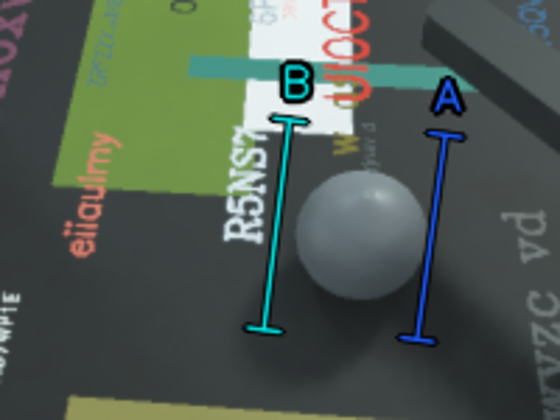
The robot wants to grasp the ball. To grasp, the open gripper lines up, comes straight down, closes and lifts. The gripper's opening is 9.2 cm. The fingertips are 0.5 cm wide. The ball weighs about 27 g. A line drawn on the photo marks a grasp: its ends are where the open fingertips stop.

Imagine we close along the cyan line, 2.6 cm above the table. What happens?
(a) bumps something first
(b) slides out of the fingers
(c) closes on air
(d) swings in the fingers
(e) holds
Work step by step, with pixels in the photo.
Open fingertips: [263, 329] and [289, 120]
Way in: clear.
Between the pads: nothing. They close 0.5 cm to the side of it.
Answer: c
